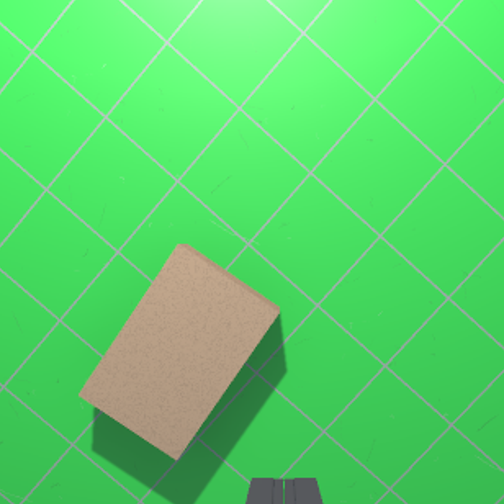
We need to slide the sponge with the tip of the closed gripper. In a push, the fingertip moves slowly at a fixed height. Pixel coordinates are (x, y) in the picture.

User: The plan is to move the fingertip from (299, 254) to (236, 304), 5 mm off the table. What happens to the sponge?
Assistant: It slides along with almost no turn.
